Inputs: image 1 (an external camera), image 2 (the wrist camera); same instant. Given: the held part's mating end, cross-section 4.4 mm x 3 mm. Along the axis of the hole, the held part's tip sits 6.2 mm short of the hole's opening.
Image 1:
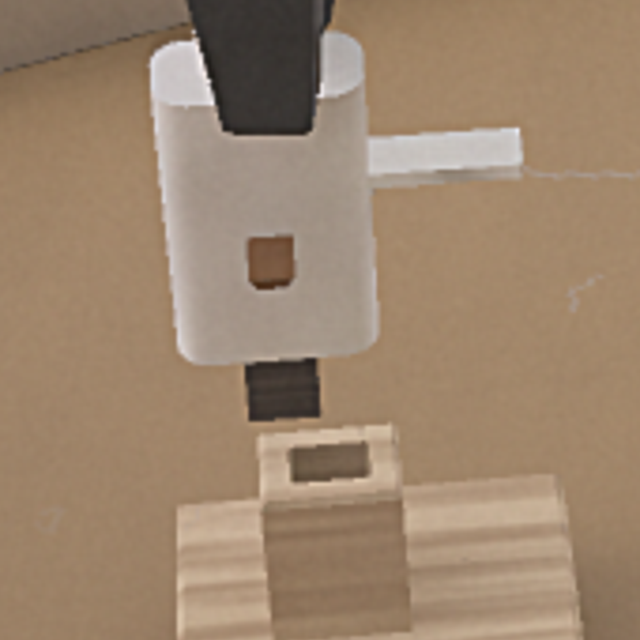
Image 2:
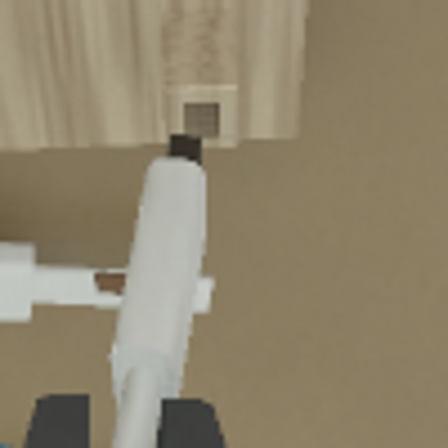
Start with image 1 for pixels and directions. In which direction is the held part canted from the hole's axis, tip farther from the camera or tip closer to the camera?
Farther
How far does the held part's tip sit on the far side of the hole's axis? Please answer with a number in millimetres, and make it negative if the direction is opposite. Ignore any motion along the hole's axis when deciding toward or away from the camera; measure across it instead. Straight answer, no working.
-1
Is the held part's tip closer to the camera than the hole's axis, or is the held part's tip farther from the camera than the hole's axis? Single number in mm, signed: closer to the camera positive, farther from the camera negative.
+1
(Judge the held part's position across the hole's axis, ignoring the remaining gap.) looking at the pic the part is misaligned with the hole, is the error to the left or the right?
to the left
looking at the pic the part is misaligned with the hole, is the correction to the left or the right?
to the right
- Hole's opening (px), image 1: (329, 462)
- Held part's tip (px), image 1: (284, 402)
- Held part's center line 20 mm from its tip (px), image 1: (264, 166)
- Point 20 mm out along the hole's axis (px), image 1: (307, 199)
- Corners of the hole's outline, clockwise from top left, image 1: (288, 447), (368, 440), (371, 477), (289, 484)
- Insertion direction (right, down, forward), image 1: [0.00, 0.83, 0.55]
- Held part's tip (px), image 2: (186, 150)
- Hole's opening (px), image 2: (201, 121)
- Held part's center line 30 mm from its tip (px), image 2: (139, 409)
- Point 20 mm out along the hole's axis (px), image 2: (207, 277)
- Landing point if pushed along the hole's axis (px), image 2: (185, 104)
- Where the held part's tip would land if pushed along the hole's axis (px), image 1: (291, 481)
